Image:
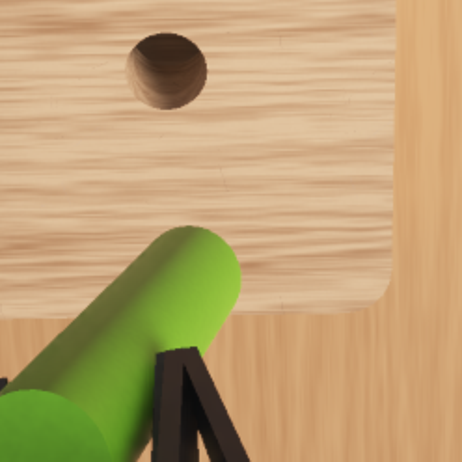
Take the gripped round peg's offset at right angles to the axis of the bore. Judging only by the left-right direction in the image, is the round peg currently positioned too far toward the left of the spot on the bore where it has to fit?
No

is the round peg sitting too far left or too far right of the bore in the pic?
too far right

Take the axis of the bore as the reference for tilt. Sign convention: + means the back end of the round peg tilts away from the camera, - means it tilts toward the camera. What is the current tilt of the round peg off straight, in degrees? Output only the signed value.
-15

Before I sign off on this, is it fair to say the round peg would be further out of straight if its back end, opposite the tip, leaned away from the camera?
No

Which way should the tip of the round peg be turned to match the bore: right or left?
Left

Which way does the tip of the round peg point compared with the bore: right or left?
Right

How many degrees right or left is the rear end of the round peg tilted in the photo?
12° left.

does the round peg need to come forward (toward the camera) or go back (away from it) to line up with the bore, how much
forward, 0.9 mm

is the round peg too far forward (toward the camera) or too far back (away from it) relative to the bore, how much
too far back, 0.9 mm

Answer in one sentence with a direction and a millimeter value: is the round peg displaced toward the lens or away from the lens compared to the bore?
It is displaced 0.9 mm away from the lens.
